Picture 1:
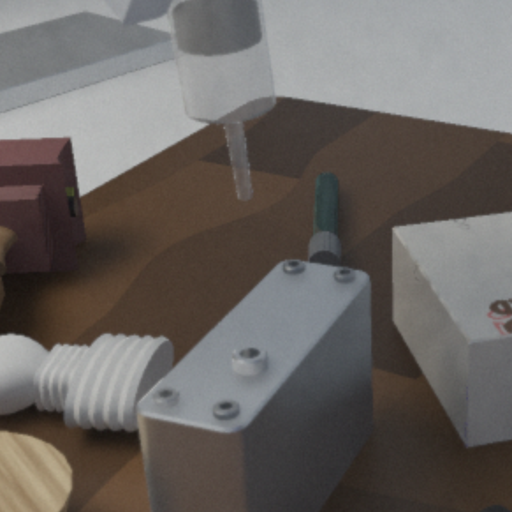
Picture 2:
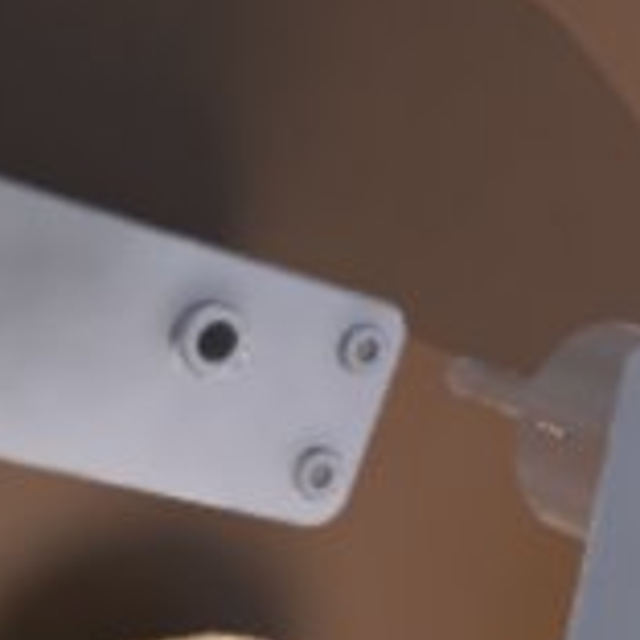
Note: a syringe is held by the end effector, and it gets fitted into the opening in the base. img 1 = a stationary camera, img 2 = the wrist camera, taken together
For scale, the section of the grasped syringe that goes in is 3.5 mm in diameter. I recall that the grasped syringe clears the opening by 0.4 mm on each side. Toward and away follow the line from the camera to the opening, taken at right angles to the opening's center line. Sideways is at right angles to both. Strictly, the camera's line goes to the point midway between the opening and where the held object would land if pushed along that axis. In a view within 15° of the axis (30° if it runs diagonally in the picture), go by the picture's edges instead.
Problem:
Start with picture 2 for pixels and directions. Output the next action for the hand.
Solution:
Swing the syringe's back end 5° to the near side, pivoting on its leading end. Move the syringe 4.0 mm toward the bottom of the picture and 3.7 mm to the near side. Then guide it straight in.
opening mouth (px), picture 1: (249, 353)
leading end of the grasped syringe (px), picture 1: (245, 197)
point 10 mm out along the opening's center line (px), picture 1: (246, 311)
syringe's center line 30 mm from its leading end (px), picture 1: (221, 47)
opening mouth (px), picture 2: (217, 341)
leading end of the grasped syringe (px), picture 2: (458, 373)
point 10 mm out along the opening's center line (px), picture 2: (261, 357)
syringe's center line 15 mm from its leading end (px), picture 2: (566, 413)
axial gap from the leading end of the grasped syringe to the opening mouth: 37.9 mm
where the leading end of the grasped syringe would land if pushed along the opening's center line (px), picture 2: (264, 313)
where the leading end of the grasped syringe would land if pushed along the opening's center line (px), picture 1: (258, 365)
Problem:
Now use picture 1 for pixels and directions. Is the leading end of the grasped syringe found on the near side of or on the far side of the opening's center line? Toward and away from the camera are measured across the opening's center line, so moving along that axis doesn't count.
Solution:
near side
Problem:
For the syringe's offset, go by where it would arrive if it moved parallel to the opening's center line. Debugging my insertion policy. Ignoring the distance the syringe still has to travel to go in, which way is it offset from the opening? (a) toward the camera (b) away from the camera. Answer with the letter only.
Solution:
a
